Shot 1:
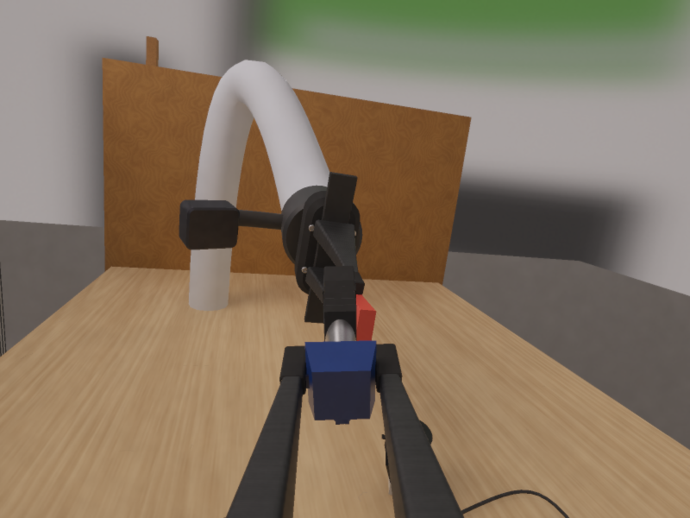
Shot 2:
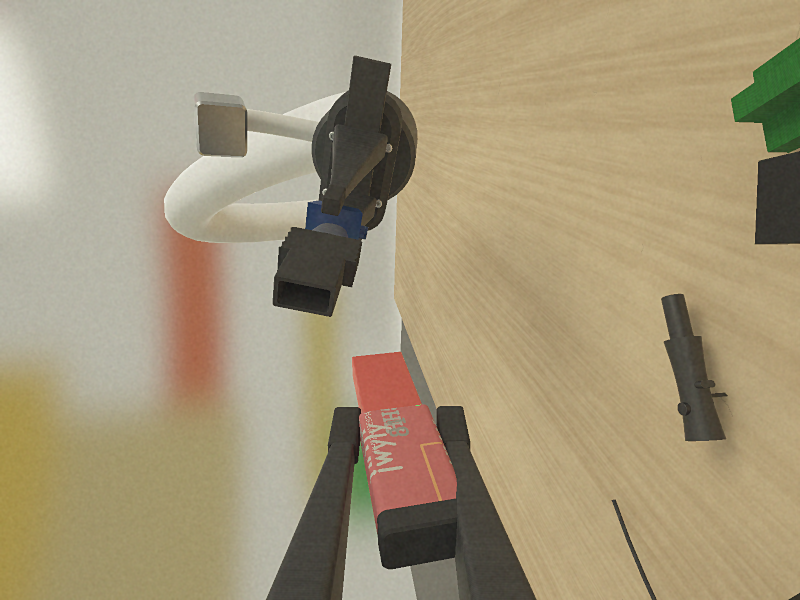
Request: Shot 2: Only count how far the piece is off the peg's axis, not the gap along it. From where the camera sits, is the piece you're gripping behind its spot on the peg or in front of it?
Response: In front
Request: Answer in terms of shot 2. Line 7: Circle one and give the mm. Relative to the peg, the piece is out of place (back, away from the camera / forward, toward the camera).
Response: Forward, toward the camera, 22.1 mm
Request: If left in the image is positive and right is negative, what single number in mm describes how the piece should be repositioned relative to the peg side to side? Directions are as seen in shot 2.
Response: -20.2 mm
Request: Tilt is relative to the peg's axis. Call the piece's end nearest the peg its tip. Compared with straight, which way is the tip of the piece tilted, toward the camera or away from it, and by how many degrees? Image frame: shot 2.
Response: Away from the camera, 7.1°
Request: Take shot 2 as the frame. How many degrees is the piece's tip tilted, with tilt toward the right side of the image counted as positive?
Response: -15.3°
